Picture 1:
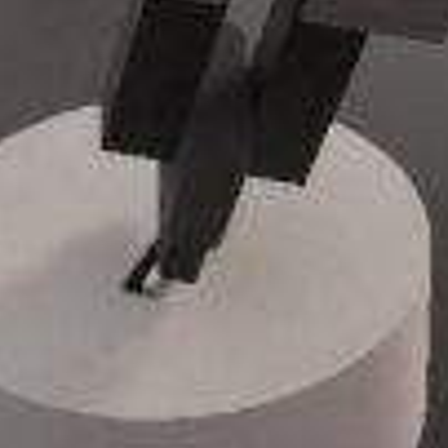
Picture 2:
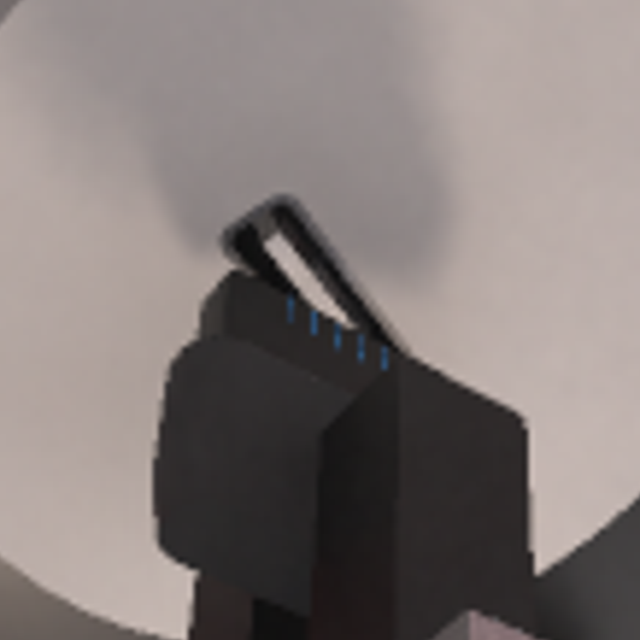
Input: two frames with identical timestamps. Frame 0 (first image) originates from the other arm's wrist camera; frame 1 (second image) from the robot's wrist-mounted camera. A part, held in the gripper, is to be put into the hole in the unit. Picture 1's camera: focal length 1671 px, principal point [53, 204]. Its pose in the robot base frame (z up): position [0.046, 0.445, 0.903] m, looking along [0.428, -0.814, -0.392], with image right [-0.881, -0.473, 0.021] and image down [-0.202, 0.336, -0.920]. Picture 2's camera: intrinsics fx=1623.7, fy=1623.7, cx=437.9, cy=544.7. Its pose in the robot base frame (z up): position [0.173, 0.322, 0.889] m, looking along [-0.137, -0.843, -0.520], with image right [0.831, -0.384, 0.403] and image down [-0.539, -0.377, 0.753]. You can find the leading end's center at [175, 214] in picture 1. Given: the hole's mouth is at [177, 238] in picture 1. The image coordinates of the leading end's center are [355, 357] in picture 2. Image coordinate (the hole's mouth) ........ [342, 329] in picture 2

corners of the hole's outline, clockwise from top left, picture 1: [196, 183], [231, 190], [157, 298], [120, 289]
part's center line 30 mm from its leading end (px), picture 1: [220, 90]
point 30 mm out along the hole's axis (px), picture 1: [166, 99]
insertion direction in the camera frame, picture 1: [0.11, 0.80, 0.60]
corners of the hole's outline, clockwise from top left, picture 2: [225, 239], [284, 198], [445, 409], [392, 444]
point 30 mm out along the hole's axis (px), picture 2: [422, 504]
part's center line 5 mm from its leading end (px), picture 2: [353, 392]
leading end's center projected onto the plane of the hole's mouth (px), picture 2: [342, 329]
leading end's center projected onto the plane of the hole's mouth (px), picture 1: [177, 238]

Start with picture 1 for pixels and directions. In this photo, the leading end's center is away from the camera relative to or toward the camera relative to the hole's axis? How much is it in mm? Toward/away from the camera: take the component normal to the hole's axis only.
0.0 mm

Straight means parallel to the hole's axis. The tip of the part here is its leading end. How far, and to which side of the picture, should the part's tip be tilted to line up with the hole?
17° to the right

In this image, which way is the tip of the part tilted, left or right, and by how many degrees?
Left, 17 degrees

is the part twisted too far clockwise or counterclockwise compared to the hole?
counterclockwise

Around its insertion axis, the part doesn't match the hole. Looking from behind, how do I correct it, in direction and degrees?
Clockwise by 26°

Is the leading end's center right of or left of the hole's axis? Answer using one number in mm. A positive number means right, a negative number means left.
0.0

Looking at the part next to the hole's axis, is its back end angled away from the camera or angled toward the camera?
toward

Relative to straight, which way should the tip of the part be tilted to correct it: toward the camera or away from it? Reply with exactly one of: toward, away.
toward

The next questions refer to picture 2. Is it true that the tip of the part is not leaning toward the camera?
No

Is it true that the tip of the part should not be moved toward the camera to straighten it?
Yes
